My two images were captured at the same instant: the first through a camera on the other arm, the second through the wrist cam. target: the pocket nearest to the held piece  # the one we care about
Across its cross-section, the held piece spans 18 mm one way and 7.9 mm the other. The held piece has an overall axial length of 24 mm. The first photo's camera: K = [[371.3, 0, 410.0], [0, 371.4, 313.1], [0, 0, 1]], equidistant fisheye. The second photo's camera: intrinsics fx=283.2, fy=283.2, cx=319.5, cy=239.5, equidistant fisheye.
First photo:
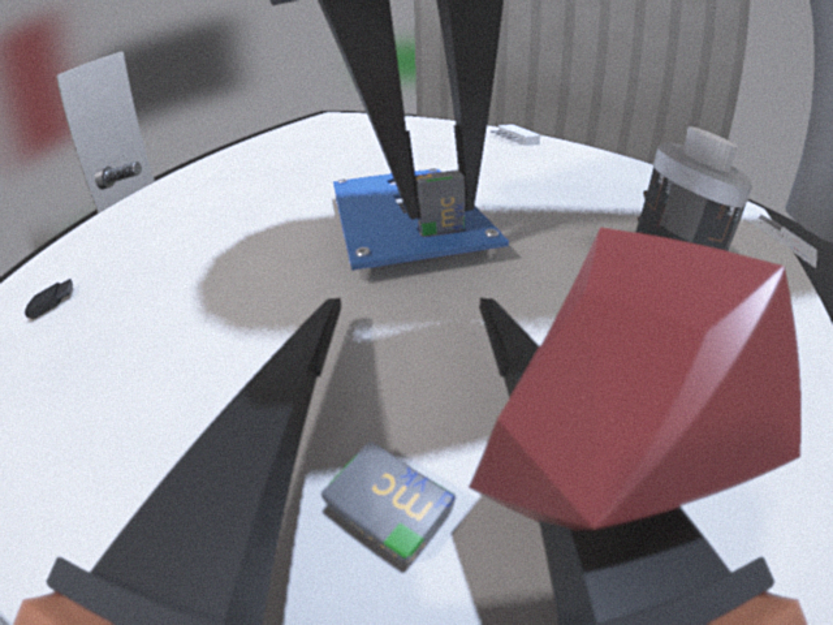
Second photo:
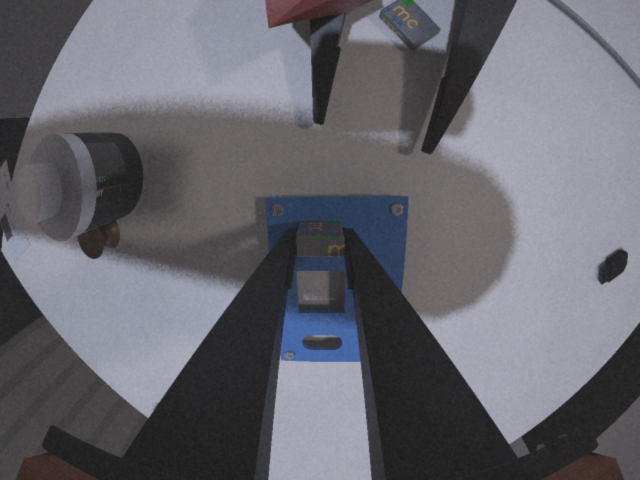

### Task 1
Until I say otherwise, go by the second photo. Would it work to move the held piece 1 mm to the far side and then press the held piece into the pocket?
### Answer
No. Swing the held piece's back end 2.9° left, pivoting on its leading end. Then make that move, and slide it straight in.
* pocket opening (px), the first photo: [441, 229]
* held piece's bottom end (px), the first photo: [441, 229]
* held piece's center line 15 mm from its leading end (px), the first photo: [440, 196]
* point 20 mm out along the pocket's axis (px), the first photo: [442, 184]
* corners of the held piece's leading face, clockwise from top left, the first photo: [419, 228], [457, 222], [463, 229], [423, 236]
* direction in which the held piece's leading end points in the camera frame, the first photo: [0.08, 0.74, 0.67]
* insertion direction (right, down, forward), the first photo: [0.02, 0.75, 0.66]
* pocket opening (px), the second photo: [319, 231]
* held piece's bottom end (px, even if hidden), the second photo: [320, 230]
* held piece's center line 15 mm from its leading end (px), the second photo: [320, 239]
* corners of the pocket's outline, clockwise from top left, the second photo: [297, 221], [341, 220], [341, 241], [298, 242]
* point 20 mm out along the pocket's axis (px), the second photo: [316, 245]
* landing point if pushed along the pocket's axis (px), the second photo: [320, 229]
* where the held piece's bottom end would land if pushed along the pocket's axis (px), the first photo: [441, 230]

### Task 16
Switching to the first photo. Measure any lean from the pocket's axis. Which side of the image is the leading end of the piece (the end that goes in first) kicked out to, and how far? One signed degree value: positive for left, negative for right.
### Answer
-2.8°

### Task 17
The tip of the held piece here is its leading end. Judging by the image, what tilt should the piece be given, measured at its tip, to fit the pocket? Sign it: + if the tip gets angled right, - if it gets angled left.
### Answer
-2.8°
